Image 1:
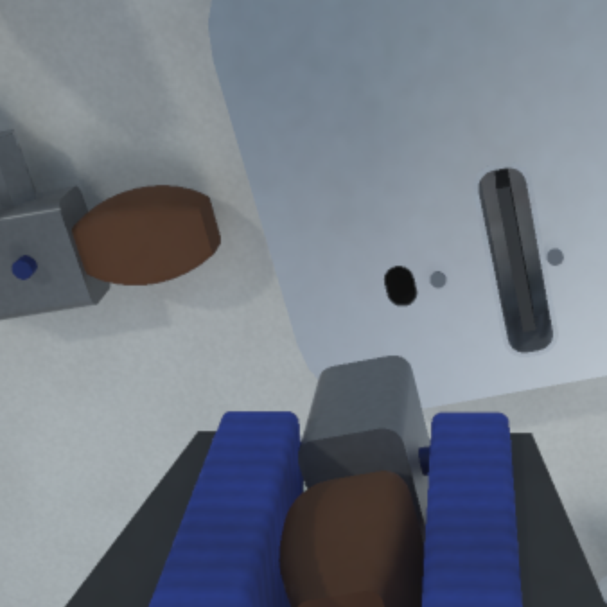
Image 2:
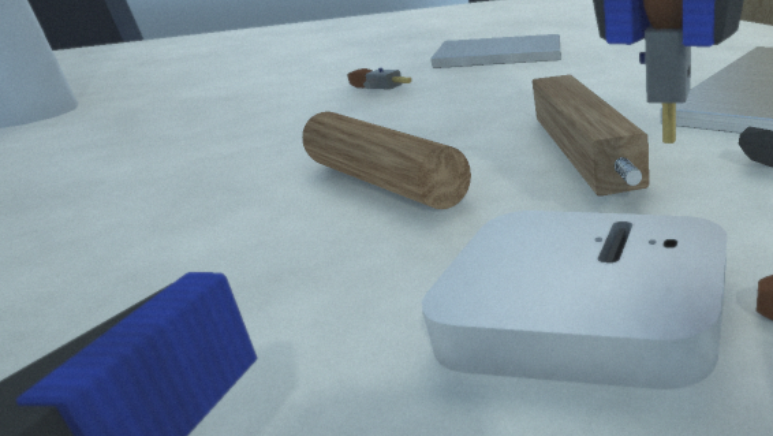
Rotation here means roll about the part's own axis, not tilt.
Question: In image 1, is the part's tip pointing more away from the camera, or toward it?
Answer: away
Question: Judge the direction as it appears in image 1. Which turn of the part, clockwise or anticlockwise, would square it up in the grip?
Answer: clockwise
